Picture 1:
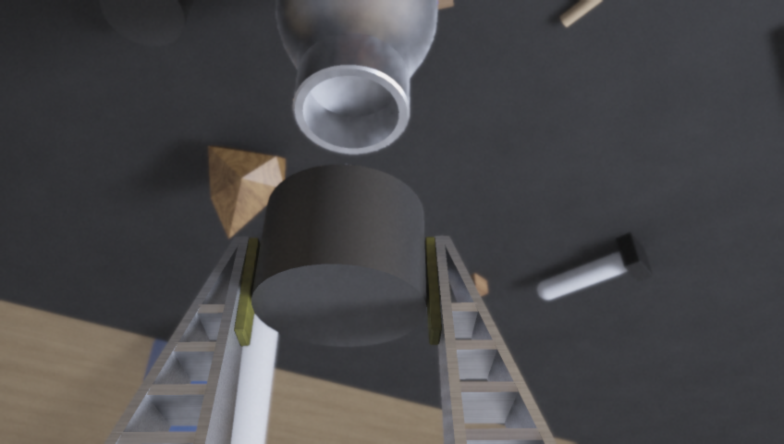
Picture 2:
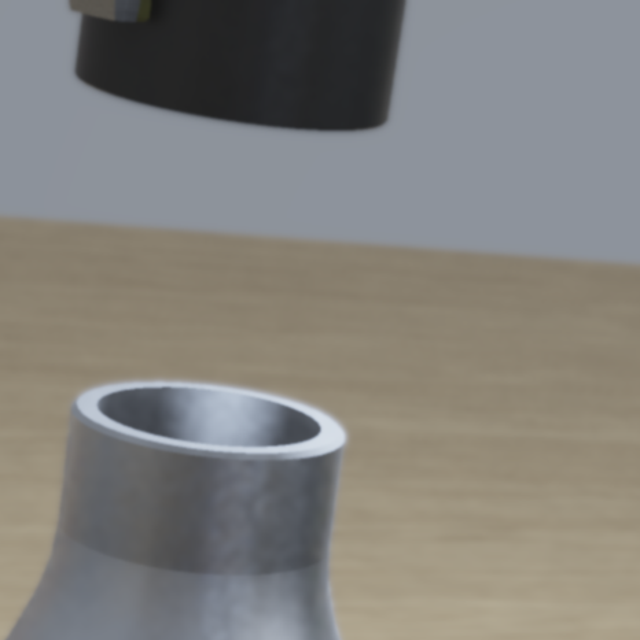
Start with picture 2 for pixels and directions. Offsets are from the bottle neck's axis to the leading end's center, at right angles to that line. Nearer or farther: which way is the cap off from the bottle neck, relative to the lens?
Farther
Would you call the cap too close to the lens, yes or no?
No
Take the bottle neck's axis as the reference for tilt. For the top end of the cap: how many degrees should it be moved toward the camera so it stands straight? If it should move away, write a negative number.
-2°
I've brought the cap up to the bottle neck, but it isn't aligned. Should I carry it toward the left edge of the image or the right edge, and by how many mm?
The right edge, 2.0 mm
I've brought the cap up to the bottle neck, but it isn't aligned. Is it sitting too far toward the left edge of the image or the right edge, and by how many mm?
The left edge, 2.0 mm
